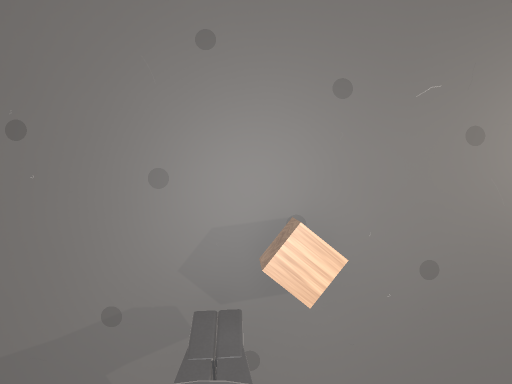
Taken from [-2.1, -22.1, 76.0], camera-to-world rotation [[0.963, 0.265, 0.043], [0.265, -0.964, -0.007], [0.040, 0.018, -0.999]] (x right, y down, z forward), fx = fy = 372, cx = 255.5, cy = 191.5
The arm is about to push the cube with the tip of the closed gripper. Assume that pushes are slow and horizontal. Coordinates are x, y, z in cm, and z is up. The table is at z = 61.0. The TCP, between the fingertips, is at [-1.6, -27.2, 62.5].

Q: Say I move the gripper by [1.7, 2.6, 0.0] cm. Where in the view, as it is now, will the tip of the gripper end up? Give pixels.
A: [282, 269]

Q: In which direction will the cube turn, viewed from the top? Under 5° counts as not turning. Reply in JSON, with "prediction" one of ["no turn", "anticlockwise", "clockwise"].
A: {"prediction": "clockwise"}
